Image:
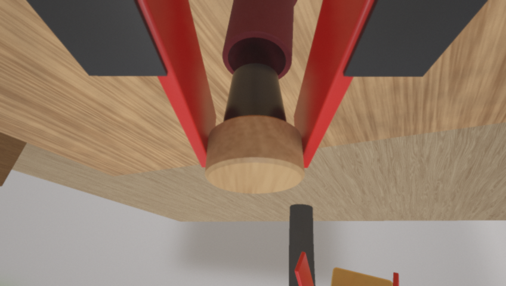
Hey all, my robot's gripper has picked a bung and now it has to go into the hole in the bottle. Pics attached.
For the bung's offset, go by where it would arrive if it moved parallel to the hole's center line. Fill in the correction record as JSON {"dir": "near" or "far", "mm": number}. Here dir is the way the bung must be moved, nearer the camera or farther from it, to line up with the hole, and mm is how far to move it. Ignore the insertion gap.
{"dir": "near", "mm": 2}
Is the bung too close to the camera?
No.
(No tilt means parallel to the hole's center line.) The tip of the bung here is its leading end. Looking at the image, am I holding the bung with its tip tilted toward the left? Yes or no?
Yes
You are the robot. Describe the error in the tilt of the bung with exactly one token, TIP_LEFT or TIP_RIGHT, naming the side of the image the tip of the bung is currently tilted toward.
TIP_LEFT
